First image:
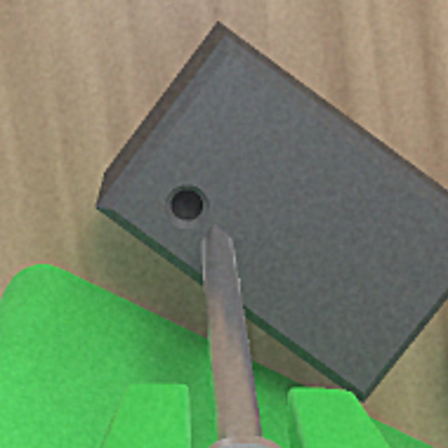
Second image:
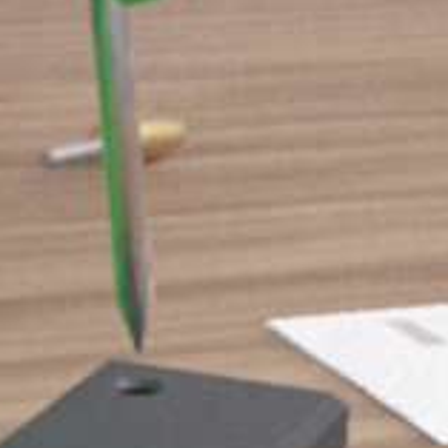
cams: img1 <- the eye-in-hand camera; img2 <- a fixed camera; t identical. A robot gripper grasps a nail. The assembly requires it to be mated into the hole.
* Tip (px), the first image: [214, 226]
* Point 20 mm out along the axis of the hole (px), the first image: [190, 253]
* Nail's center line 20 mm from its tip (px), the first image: [223, 297]
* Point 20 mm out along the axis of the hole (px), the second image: [142, 224]
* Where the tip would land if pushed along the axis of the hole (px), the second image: [137, 397]

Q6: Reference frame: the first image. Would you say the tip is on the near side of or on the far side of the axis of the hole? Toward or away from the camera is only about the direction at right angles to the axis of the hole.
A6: Far side

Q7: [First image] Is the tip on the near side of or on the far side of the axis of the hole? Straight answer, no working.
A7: Far side

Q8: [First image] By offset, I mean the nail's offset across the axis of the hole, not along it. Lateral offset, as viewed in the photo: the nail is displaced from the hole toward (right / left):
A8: Right
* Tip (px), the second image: [139, 351]
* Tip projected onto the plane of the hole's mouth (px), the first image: [212, 213]

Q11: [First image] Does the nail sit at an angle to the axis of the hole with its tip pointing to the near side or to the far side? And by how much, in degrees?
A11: Near side, 7 degrees
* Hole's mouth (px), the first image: [187, 207]
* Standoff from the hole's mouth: 6 mm
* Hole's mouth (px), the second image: [136, 386]
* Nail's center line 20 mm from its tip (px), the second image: [125, 187]

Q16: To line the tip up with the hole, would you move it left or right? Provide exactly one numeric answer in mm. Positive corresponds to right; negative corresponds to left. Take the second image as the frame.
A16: 0

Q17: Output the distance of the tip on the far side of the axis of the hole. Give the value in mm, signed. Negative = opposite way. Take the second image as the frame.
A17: -4

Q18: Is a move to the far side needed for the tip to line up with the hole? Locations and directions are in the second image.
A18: Yes
